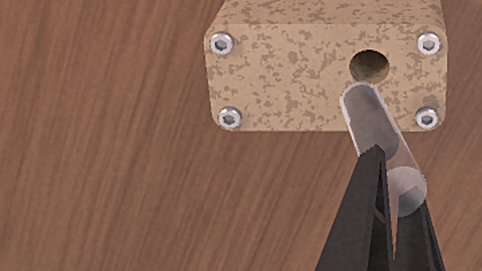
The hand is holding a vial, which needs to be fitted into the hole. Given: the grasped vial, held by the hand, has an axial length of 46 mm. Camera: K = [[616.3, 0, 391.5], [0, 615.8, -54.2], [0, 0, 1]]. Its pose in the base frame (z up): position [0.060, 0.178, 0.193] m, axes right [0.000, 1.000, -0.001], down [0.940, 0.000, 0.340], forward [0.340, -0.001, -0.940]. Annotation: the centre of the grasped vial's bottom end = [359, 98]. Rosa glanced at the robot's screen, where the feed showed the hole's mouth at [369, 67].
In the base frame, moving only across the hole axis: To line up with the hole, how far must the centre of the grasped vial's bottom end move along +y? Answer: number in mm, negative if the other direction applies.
2
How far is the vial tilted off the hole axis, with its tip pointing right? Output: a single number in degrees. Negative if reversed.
-13
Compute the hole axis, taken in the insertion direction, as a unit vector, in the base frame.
[0.00, 0.00, -1.00]
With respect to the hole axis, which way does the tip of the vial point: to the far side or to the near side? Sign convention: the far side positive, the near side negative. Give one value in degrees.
11
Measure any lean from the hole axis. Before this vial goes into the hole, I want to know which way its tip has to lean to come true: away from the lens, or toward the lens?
Toward the lens
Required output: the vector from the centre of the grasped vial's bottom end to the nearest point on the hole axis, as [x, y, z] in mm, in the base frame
[-1.8, 2.3, 0.0]
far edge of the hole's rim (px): [368, 85]
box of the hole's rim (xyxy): [349, 49, 389, 84]
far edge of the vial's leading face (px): [358, 115]
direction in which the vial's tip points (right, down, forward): [-0.23, -0.17, 0.96]
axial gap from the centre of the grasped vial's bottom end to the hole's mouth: 13 mm
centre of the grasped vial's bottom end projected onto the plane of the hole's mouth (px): [361, 73]
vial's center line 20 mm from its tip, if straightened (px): [355, 146]
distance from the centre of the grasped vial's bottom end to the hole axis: 3 mm
